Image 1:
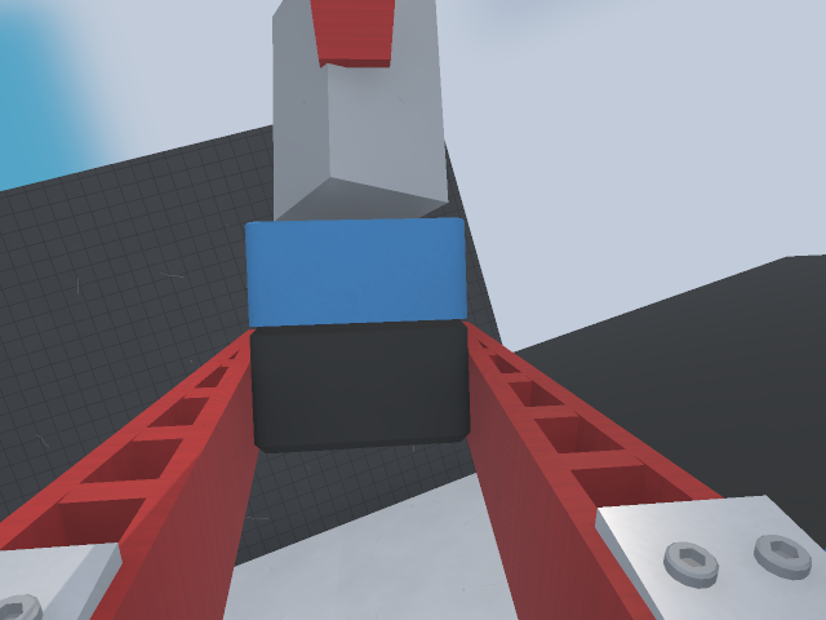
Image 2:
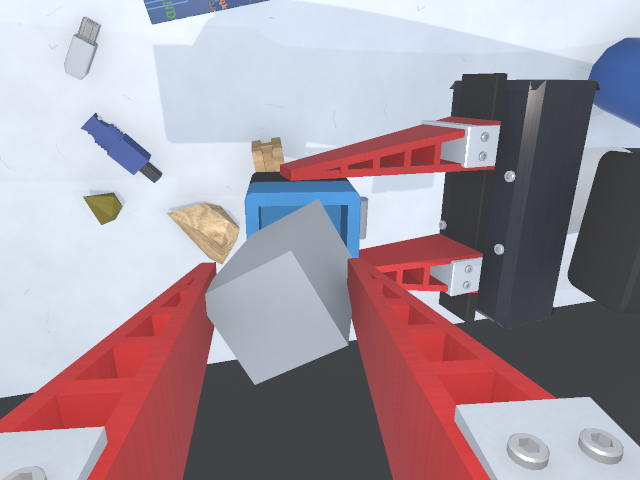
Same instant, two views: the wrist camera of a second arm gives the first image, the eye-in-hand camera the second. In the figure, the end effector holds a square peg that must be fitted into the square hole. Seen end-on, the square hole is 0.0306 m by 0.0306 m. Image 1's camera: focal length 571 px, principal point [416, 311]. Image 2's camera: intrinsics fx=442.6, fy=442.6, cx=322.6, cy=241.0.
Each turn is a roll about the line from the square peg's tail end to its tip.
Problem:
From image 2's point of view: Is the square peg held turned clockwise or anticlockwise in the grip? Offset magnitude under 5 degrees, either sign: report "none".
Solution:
Anticlockwise
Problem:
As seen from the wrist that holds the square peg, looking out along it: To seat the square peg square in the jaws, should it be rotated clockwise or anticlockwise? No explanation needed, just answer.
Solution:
Clockwise
